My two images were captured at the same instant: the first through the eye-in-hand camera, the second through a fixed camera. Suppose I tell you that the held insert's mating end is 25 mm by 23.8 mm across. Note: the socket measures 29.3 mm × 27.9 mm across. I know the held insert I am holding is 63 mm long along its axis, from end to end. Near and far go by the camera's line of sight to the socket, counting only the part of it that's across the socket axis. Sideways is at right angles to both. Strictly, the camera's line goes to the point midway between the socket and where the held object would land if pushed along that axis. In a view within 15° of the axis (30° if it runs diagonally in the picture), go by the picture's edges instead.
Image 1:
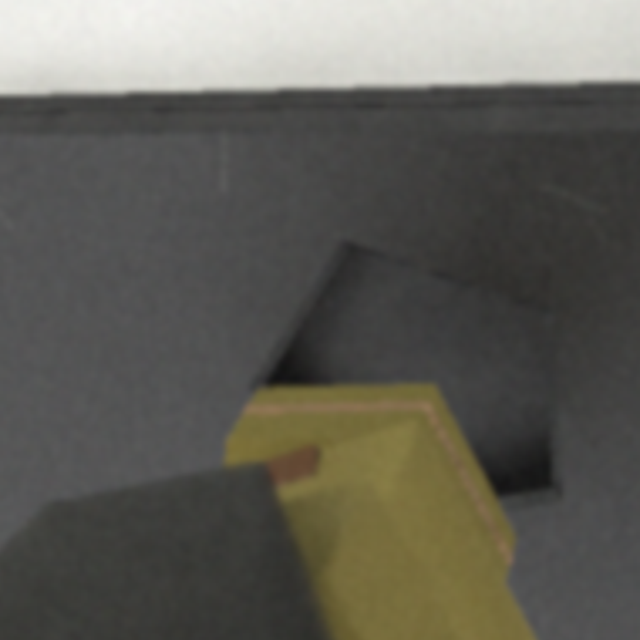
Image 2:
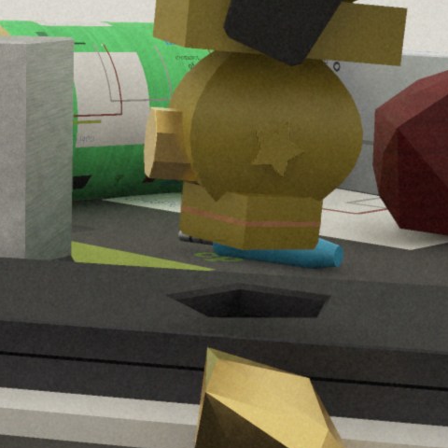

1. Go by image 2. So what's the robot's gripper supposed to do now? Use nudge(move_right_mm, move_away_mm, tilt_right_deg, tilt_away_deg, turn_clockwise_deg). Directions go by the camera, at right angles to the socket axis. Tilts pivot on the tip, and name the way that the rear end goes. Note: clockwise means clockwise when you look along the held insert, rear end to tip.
nudge(1.0, 2.2, -4, 1, 22)
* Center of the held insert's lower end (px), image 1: (368,488)
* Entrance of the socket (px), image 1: (412,398)
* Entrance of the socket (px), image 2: (252,301)
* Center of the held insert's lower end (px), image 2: (249,237)
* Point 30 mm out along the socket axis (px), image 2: (258,138)
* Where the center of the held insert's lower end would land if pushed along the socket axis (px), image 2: (247,303)
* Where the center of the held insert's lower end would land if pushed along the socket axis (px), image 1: (407,419)
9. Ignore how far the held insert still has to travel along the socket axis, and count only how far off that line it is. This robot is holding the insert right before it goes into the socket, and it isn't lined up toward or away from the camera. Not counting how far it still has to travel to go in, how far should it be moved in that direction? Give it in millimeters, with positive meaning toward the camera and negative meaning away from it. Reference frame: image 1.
+2 mm
